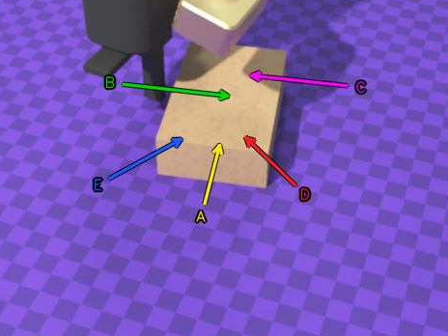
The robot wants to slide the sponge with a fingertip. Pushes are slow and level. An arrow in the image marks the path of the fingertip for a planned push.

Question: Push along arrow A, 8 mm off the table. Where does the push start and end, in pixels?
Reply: From (204, 203) to (219, 145)

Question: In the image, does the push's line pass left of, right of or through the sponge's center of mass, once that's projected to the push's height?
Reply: Through it

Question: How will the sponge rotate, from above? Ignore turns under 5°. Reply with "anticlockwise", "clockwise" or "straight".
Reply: straight
